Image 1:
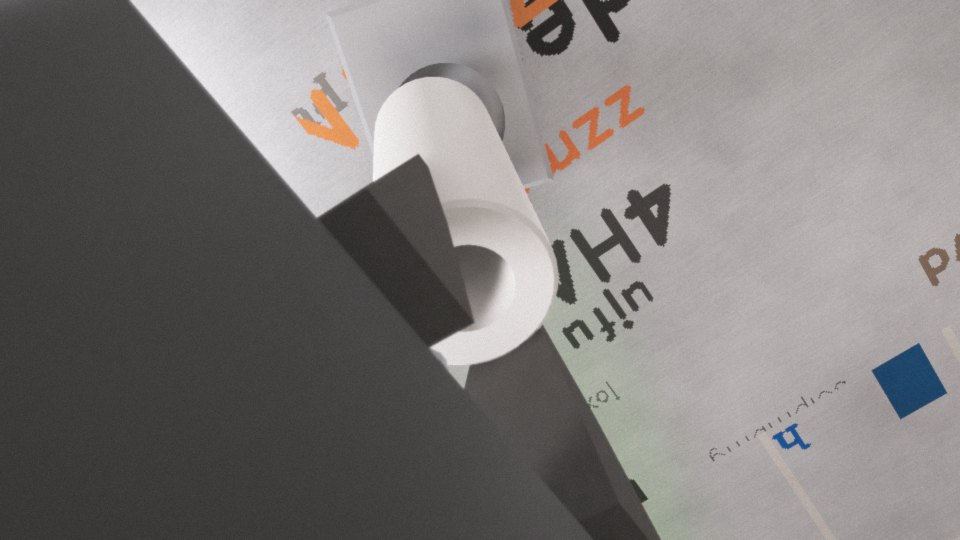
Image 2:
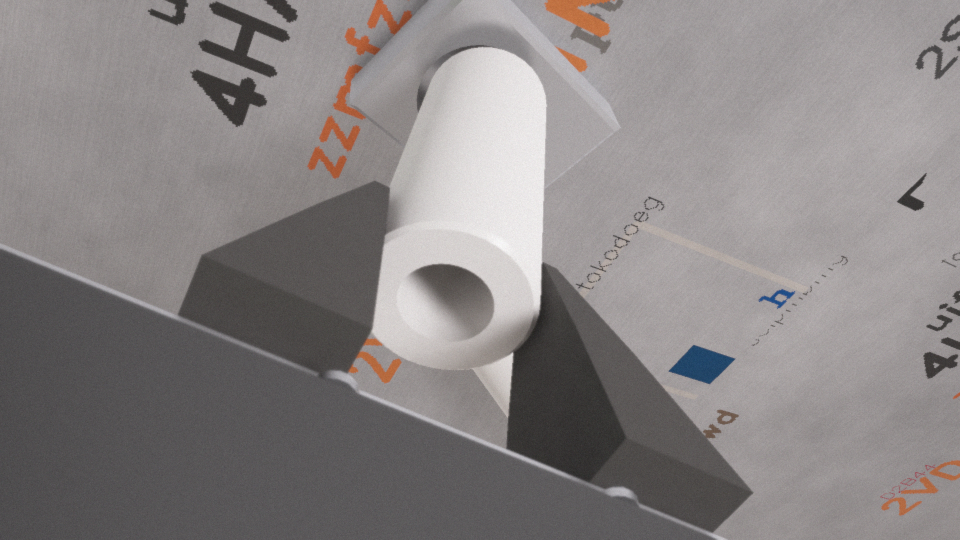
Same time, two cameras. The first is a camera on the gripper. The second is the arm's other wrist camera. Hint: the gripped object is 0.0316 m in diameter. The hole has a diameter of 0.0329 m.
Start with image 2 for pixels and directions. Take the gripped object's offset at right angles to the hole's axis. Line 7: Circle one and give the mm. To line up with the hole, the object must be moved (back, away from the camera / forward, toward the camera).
Back, away from the camera, 3.1 mm
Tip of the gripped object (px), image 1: (433, 136)
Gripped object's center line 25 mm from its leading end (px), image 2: (477, 148)
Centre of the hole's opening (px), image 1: (446, 123)
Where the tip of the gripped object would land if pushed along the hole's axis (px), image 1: (435, 131)
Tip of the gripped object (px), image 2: (486, 106)
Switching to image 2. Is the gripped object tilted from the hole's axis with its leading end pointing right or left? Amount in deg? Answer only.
9.0° right
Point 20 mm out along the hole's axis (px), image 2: (483, 139)
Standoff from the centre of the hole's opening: 9.3 mm
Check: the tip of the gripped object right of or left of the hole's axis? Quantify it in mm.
2.3 mm right
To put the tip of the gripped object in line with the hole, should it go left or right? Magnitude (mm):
2.3 mm left
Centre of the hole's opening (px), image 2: (476, 102)
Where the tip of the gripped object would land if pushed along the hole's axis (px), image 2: (482, 90)
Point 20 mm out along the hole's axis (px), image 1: (443, 132)
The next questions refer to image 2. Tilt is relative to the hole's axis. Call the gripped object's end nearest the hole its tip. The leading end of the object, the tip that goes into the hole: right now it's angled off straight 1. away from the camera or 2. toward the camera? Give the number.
1
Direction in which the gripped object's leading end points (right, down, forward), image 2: [0.09, -0.57, 0.82]
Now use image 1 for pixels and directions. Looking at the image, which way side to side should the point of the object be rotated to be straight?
Right
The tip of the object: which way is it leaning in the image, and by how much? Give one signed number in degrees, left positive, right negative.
6.5°
